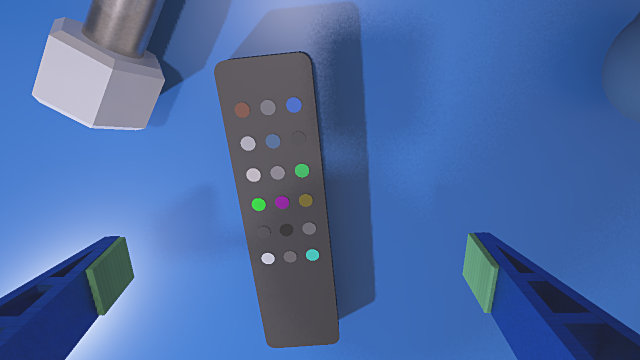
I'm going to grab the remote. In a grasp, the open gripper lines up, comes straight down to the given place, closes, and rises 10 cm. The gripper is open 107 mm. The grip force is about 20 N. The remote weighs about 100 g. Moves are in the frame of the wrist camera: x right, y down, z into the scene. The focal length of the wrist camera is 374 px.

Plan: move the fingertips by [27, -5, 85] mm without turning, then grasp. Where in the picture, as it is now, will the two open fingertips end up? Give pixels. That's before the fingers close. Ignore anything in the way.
[257, 216] and [453, 213]

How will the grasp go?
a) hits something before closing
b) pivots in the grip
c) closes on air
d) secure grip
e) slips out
a

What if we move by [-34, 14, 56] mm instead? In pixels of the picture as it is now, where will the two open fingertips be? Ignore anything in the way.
[119, 262] and [346, 260]

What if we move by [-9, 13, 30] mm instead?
[144, 274] and [411, 272]

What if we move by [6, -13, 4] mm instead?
[154, 214] and [477, 211]

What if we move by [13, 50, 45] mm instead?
[211, 349] and [455, 347]
